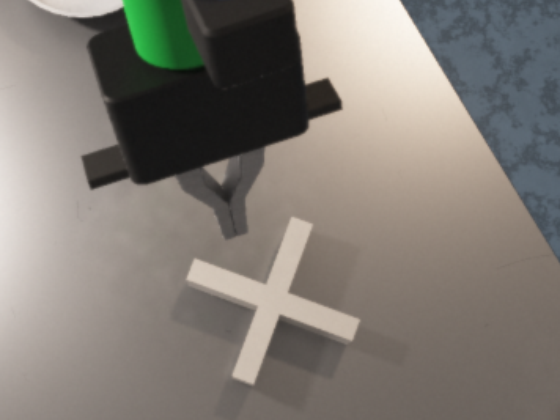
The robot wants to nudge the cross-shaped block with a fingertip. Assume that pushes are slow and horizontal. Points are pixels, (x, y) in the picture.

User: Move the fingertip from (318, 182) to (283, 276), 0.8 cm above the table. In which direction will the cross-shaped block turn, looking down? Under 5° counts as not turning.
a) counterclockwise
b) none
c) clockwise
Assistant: b
